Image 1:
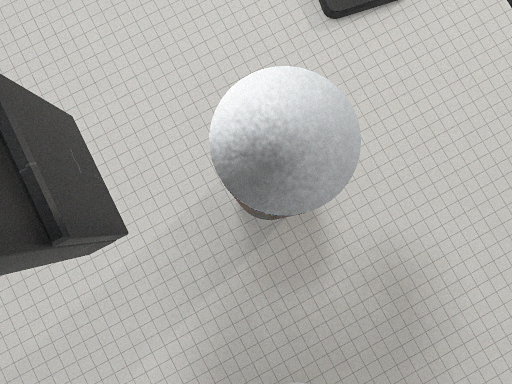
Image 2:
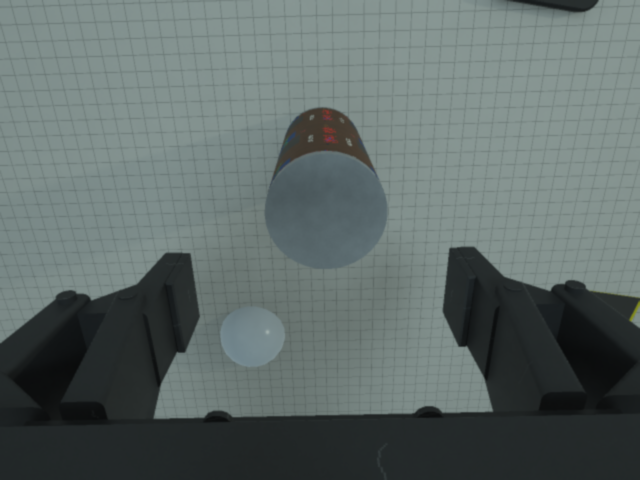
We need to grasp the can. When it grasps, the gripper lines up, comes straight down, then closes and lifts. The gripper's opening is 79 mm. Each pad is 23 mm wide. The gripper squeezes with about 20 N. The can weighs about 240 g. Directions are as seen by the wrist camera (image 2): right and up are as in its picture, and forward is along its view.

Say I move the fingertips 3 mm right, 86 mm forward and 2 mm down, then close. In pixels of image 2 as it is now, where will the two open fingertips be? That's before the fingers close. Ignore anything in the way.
[247, 272] and [404, 269]

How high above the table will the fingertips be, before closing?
114 mm

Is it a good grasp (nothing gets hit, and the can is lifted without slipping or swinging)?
No.
